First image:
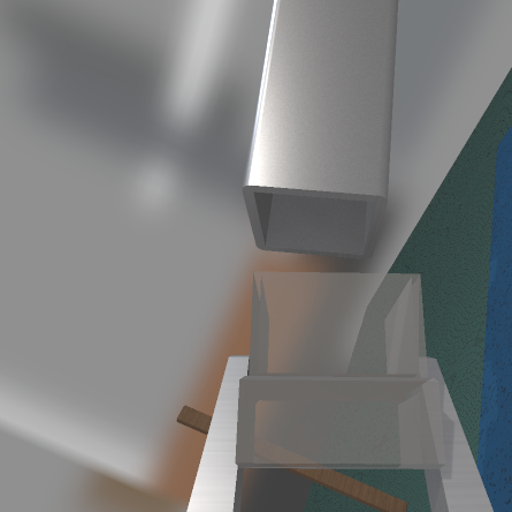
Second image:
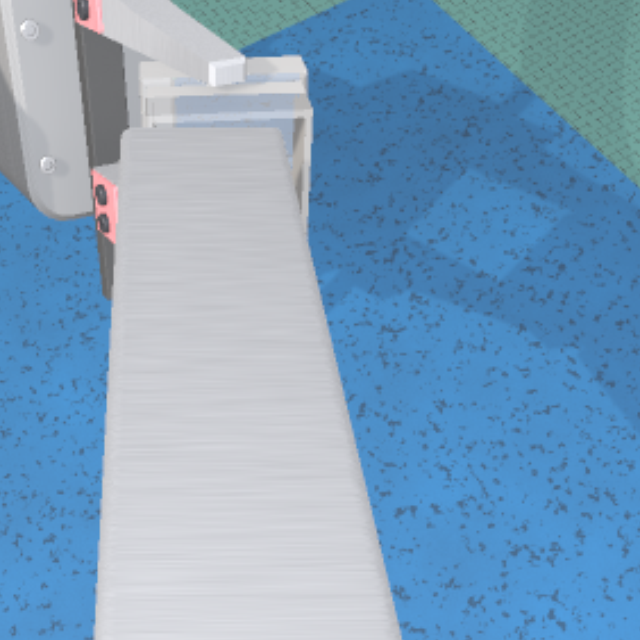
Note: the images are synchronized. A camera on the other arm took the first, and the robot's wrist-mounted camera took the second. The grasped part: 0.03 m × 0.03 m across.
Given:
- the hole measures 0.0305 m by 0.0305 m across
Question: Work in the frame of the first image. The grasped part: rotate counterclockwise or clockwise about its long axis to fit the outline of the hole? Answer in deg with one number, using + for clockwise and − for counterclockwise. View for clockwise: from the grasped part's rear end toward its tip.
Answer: -2
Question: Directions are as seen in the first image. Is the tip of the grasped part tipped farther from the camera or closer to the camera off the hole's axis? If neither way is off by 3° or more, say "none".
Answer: none
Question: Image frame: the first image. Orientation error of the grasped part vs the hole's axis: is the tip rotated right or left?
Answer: Left
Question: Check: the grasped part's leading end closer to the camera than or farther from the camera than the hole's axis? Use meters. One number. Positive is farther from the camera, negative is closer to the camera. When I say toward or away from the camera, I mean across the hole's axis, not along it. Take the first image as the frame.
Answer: -0.0065
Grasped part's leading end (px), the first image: (314, 226)
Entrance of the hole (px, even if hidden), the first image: (331, 300)
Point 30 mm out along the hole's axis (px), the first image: (330, 188)
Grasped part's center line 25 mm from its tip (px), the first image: (323, 136)
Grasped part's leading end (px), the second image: (201, 206)
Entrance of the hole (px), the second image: (229, 198)
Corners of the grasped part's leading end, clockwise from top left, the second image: (120, 127), (283, 126), (273, 276), (128, 278)
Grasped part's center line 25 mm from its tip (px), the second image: (206, 272)
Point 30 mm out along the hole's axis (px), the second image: (238, 256)
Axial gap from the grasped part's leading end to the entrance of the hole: 0.0157 m
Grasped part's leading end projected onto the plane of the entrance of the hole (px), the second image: (199, 178)
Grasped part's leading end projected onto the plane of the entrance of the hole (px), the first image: (314, 290)
